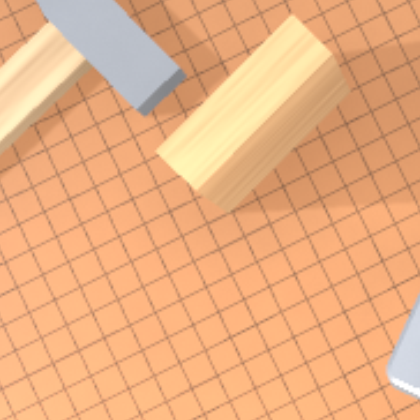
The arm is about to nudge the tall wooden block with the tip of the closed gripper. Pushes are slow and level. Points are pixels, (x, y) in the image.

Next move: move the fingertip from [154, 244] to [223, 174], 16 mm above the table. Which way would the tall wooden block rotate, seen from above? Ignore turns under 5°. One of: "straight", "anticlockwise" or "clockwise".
straight
